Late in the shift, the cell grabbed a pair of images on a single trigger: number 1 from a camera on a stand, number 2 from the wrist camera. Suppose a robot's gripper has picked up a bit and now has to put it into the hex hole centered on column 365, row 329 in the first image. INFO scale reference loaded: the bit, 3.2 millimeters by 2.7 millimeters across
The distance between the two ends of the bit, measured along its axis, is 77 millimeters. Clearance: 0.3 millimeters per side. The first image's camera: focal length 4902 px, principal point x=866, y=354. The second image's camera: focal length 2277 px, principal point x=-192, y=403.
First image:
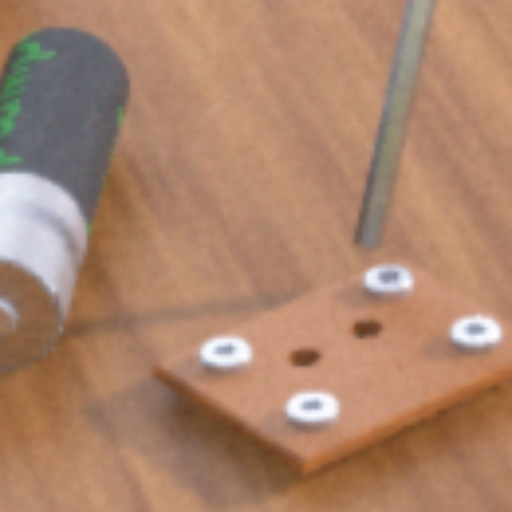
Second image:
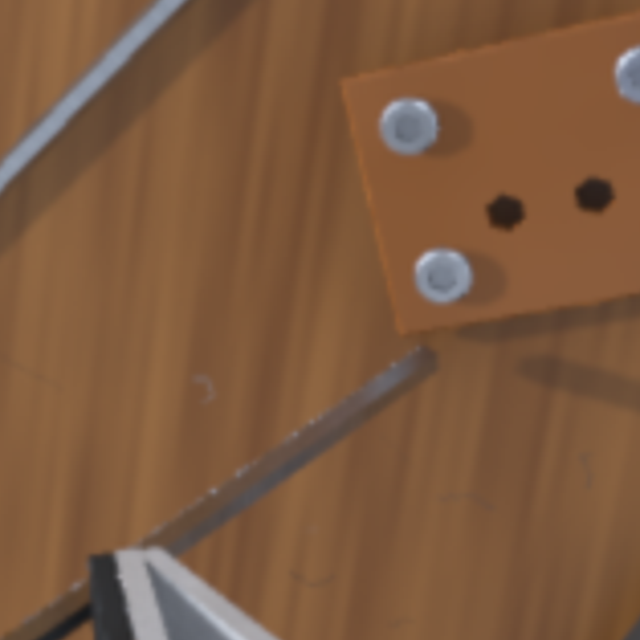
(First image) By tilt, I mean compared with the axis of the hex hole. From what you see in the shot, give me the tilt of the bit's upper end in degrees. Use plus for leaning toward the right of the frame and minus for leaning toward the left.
16°
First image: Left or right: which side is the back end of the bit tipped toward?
Right
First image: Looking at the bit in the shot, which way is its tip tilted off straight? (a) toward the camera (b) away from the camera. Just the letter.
a
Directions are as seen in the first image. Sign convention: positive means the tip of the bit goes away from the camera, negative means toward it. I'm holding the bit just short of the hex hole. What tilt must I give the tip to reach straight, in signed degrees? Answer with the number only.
13
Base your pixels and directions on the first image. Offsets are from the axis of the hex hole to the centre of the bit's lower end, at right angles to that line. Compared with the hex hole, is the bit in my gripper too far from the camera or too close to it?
It's too far from the camera.
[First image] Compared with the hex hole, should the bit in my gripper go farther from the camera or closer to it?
It should go closer to the camera.
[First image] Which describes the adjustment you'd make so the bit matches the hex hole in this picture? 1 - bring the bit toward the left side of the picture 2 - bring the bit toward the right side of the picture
1
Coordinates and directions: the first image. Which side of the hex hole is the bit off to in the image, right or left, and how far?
Right, 1 mm
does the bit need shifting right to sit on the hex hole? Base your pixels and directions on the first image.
no
